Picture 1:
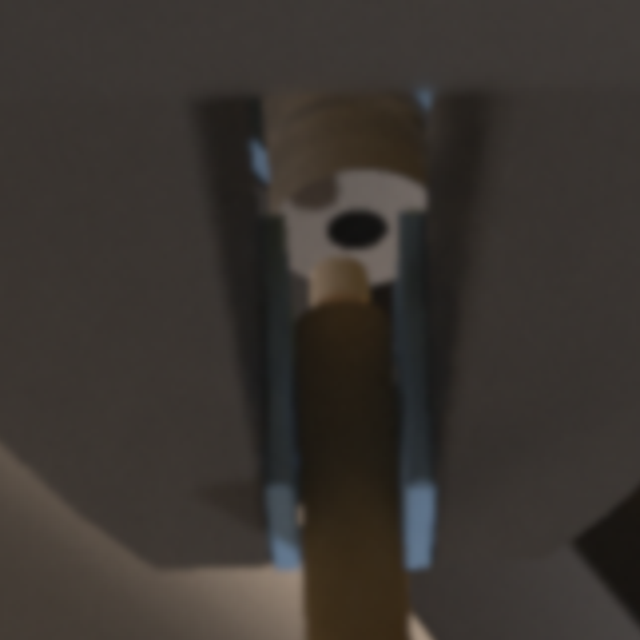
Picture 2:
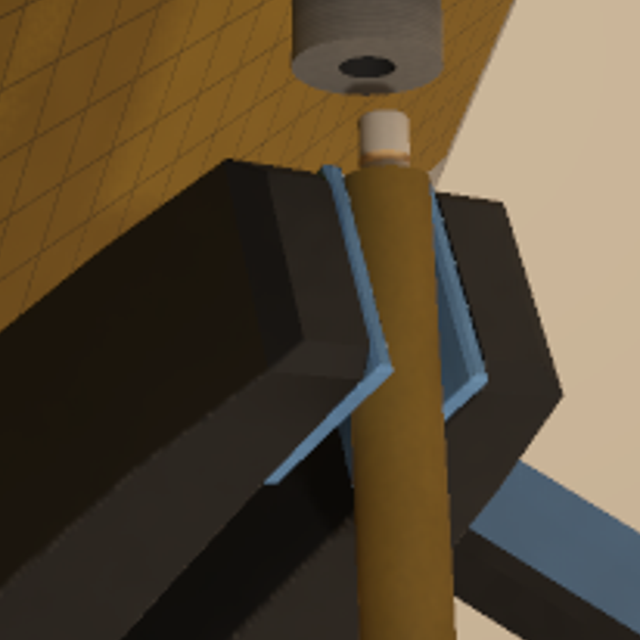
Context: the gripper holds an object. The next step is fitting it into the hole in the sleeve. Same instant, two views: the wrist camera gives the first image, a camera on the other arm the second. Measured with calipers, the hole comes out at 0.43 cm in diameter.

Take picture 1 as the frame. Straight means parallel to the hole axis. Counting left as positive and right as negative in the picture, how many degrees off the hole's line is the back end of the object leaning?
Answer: 1.7°
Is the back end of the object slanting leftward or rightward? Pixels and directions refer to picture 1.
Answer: It slants leftward.
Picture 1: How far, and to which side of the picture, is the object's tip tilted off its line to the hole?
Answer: 1.7° to the right
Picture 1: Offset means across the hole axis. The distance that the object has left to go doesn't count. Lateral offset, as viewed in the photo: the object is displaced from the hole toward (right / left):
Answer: Left
